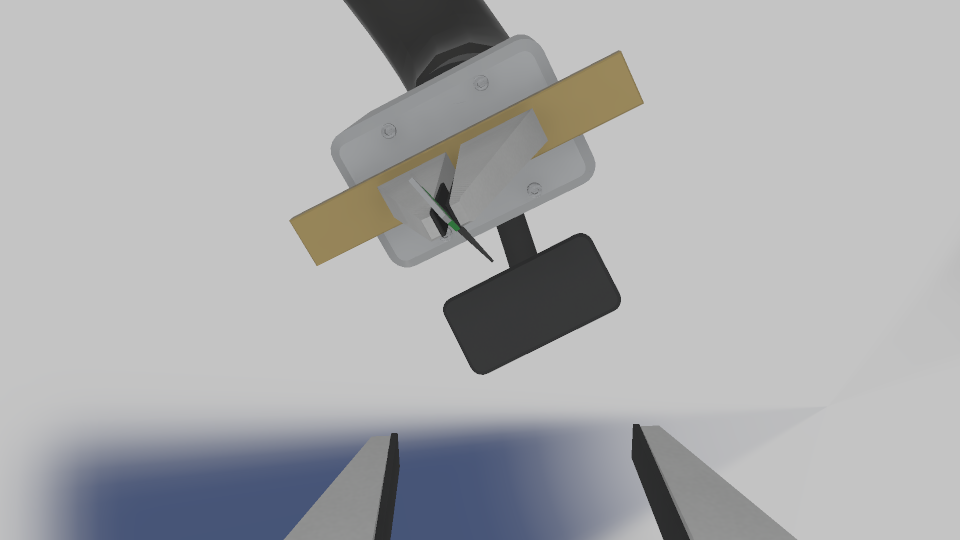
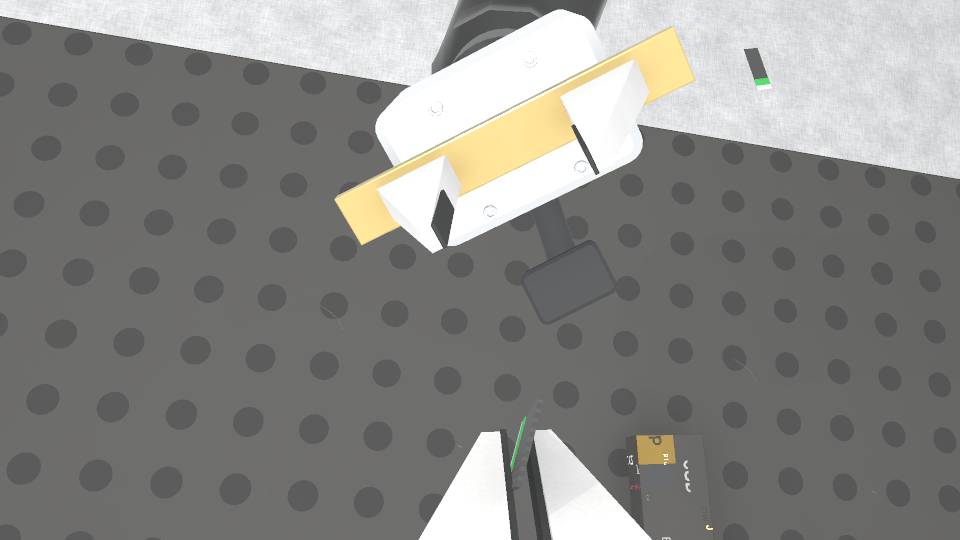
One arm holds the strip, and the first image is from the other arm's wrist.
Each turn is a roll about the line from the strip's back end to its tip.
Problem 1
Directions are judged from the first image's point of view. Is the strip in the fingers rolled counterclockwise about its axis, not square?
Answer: yes
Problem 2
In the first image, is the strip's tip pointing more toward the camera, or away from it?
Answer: toward
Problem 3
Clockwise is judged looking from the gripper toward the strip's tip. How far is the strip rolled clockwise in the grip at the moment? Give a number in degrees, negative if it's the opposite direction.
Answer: 18
